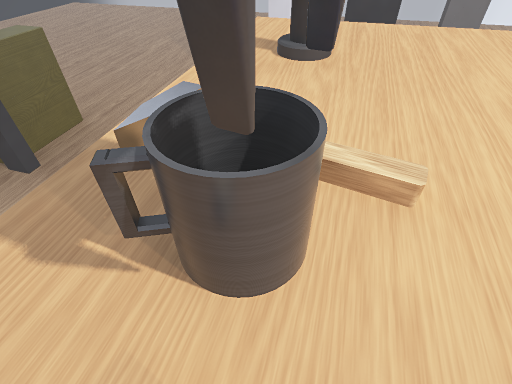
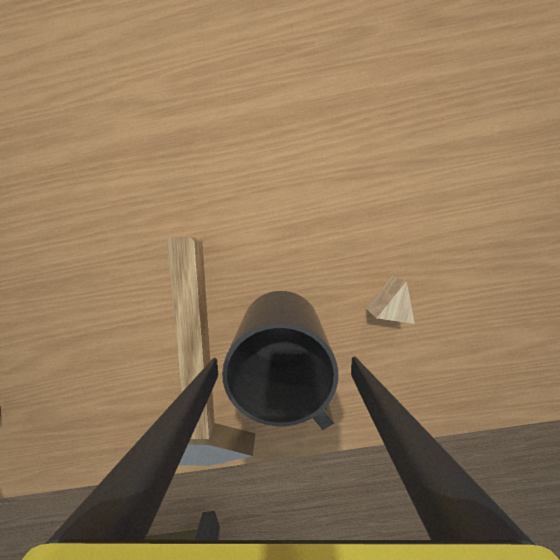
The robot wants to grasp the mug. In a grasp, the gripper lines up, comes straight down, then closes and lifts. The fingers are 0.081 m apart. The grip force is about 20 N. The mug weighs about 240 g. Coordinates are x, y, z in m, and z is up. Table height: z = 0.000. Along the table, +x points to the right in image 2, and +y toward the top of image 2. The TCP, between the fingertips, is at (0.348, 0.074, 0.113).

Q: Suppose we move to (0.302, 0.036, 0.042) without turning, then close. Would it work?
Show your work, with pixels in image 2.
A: Open fingertips: (192, 358) and (277, 357)
Their height above the table: 0.042 m
Way in: clear.
The fingers overlap it by 0.046 m from their tips.
Width at the pads: 0.006 m
Once gripped, the pads press on it head-on.
Weight: about 240 g
Center of mass: (284, 348), 0.043 m horizontally from the middle of where it's gripped
The pads can hold that.
Answer: Yes.

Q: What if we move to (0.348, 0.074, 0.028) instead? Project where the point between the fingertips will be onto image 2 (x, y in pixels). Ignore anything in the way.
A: (283, 315)

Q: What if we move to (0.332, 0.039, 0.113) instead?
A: (258, 414)
